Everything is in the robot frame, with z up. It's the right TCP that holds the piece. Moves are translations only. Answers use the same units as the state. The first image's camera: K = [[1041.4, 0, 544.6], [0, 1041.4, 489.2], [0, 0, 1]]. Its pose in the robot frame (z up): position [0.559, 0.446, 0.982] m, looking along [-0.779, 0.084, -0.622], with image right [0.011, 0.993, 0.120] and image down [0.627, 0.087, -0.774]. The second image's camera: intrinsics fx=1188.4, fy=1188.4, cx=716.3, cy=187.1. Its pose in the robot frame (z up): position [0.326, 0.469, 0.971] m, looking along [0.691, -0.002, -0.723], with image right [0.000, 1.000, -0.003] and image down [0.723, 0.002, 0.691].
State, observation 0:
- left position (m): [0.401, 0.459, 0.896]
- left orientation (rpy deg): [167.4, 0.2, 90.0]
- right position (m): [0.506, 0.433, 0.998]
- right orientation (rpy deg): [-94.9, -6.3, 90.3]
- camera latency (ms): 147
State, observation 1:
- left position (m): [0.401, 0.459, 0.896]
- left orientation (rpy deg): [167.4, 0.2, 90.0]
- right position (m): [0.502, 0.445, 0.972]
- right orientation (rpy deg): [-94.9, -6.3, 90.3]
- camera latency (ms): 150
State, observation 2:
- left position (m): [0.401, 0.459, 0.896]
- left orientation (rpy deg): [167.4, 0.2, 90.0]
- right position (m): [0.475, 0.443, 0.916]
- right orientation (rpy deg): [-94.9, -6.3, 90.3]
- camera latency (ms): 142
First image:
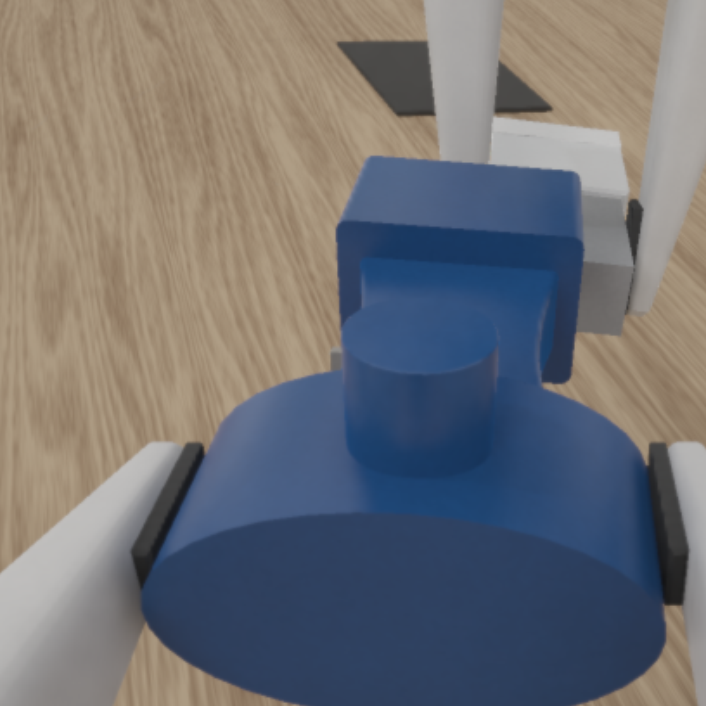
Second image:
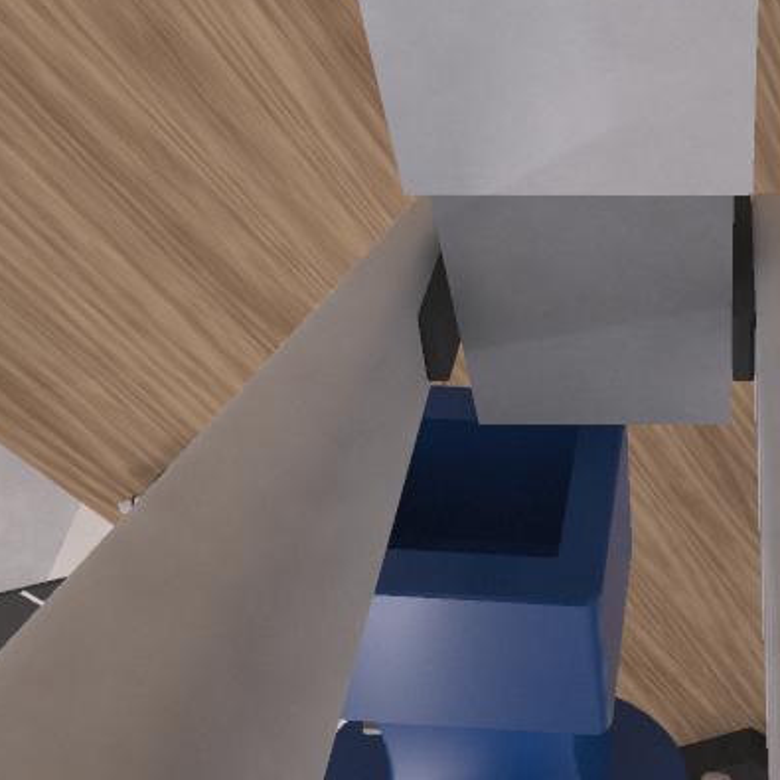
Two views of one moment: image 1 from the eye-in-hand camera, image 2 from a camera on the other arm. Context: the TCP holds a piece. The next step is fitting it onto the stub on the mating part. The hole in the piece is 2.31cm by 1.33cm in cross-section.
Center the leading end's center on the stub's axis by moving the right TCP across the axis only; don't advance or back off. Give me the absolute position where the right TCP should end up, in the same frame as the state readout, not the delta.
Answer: [0.475, 0.457, 0.906]

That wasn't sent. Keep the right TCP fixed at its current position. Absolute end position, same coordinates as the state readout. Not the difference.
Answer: [0.475, 0.443, 0.916]
